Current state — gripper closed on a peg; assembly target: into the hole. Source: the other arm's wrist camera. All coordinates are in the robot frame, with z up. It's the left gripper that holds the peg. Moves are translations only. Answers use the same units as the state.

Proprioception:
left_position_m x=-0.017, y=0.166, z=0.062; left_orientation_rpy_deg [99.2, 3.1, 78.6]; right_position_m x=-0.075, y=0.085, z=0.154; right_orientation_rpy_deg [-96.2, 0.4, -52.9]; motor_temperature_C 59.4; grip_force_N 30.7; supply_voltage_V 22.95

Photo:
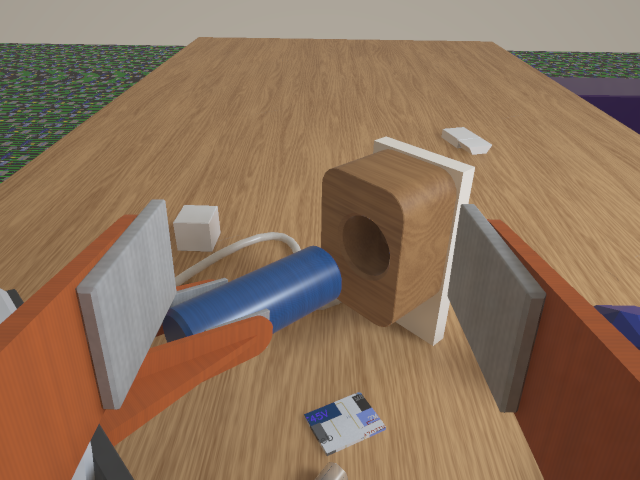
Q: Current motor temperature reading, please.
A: 59.4 C
